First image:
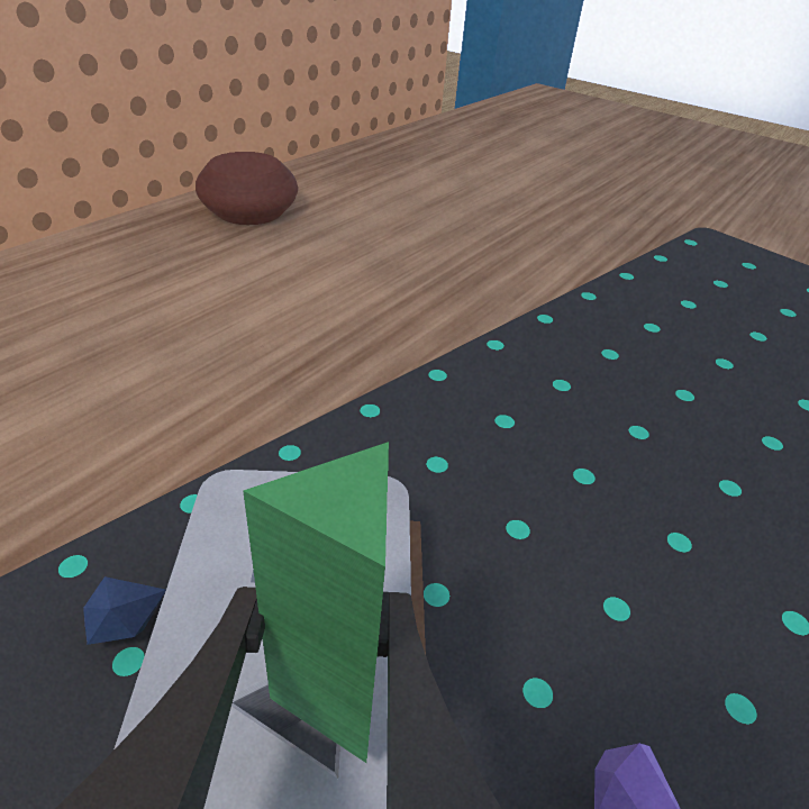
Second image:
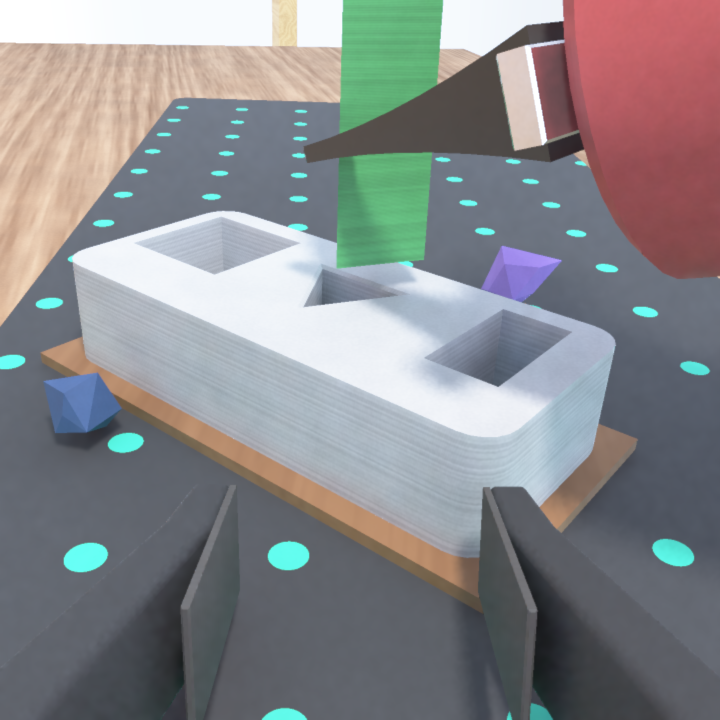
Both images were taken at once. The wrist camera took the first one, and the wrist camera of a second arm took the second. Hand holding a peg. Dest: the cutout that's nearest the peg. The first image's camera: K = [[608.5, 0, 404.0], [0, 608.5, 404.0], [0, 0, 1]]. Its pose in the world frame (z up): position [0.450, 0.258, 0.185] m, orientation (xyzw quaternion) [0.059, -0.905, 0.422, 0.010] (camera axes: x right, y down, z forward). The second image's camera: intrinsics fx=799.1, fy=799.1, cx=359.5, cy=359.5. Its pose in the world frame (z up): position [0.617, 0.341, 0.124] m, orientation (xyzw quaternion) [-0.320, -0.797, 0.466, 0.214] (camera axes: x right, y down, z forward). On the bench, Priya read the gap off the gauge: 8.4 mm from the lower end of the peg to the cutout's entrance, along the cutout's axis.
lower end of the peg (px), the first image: (336, 700)
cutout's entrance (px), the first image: (303, 702)
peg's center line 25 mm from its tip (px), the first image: (337, 642)
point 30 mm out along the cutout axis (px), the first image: (297, 637)
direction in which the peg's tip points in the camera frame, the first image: [-0.08, 0.77, 0.63]
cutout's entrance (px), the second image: (342, 287)
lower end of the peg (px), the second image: (370, 255)
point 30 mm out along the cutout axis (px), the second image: (346, 182)
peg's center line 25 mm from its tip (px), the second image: (374, 166)
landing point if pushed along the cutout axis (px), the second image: (369, 282)
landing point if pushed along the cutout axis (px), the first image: (336, 716)
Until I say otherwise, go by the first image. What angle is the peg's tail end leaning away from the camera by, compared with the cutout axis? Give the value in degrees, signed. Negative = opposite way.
+0.9
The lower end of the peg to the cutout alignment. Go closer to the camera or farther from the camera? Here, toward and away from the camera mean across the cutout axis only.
farther
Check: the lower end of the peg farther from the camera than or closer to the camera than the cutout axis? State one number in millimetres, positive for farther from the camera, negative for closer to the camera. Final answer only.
-4.3
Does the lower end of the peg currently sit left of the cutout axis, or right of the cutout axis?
right
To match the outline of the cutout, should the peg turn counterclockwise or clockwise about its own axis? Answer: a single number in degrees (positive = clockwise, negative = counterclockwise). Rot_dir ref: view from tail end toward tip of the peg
-0.6
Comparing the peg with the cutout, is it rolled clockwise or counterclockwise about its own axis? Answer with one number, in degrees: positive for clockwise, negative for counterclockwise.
+0.6
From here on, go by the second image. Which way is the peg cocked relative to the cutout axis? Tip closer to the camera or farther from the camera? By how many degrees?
1.1° closer
